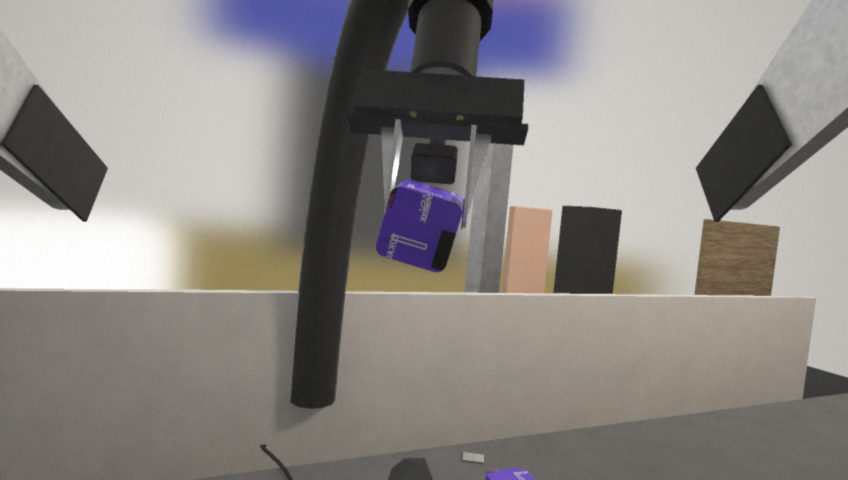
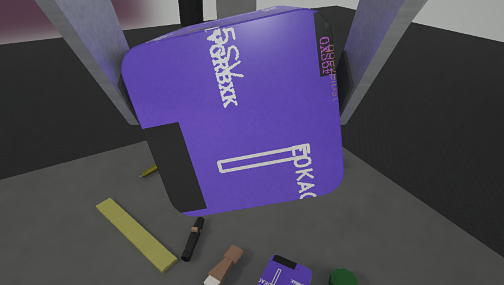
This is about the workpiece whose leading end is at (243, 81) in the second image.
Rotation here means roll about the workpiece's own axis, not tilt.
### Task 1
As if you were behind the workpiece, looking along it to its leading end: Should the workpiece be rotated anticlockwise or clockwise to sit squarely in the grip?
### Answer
Clockwise
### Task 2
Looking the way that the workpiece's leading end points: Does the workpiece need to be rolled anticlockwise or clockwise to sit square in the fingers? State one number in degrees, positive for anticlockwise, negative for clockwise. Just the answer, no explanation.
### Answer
-12
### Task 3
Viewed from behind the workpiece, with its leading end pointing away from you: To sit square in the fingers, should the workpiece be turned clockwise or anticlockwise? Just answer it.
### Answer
Clockwise
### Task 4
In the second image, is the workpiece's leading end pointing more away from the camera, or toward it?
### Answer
Away
